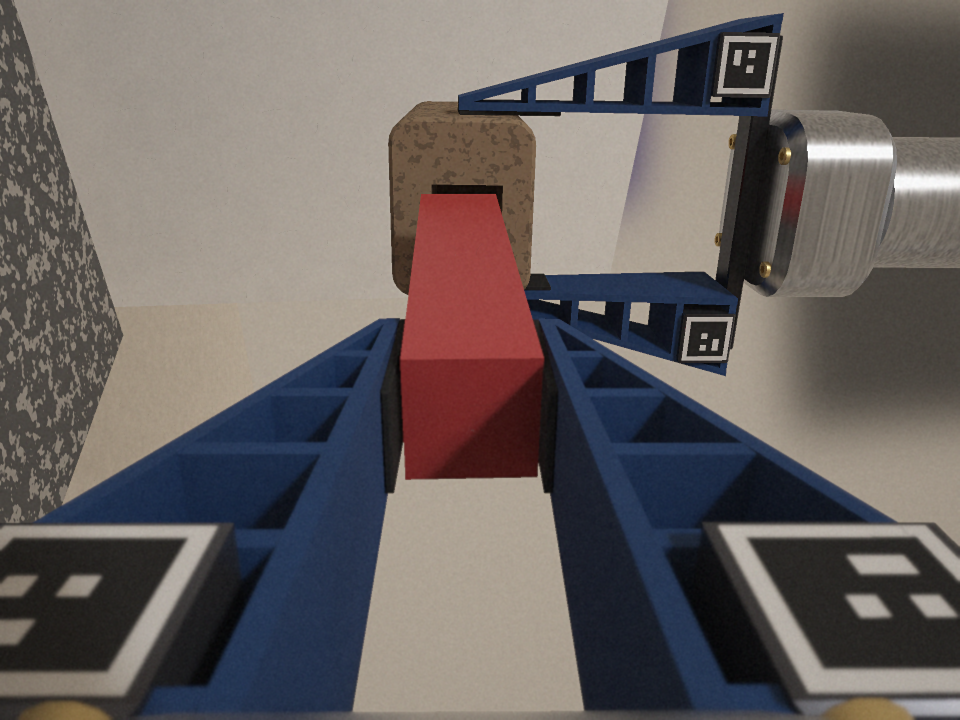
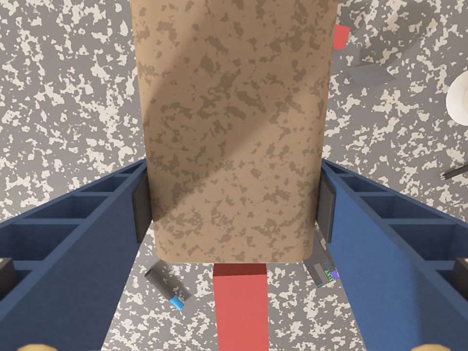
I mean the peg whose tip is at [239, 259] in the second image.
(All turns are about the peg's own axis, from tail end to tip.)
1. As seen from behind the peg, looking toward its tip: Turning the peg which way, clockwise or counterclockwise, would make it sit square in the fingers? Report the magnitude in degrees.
0°
